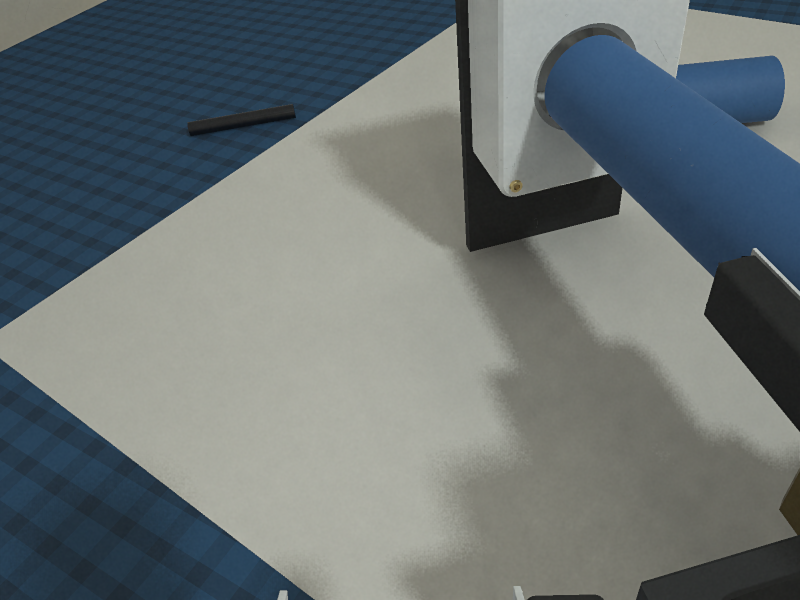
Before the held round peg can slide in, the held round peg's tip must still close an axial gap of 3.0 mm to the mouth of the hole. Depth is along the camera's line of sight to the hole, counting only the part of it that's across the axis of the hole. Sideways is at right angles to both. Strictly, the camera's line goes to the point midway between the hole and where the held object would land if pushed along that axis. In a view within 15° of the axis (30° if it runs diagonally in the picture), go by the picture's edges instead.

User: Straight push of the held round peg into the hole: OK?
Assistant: Yes. It's lined up and straight, so slide it straight in.
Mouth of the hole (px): [585, 79]
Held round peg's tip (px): [588, 83]
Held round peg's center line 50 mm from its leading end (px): [683, 162]
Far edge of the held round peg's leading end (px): [615, 107]
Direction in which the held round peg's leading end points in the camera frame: [-0.28, -0.62, 0.73]
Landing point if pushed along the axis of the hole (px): [584, 79]
